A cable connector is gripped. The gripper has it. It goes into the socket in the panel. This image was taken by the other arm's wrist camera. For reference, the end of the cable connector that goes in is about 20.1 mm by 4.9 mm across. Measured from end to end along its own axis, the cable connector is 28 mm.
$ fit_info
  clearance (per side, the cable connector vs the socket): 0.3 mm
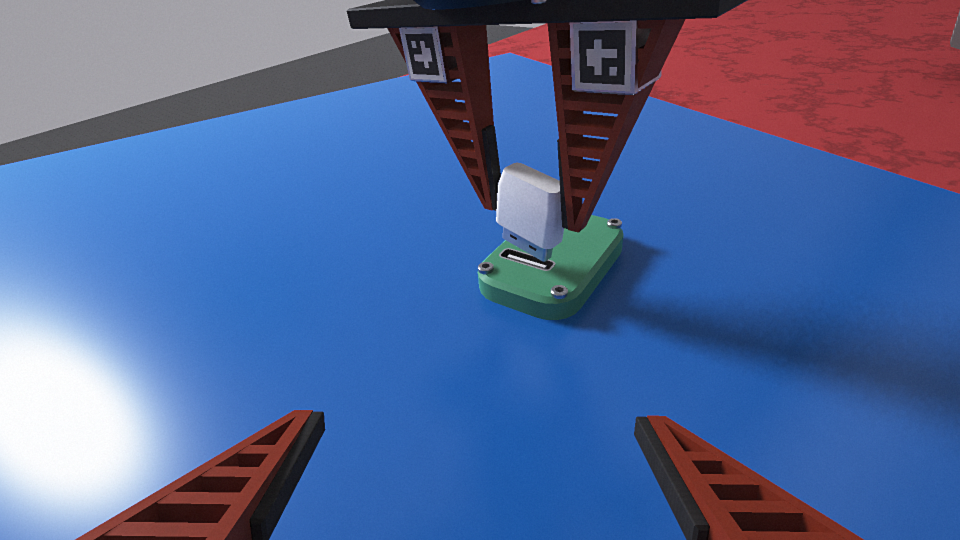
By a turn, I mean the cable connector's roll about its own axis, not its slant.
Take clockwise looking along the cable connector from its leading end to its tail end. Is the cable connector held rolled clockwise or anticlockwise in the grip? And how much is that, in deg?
Anticlockwise, 4 degrees
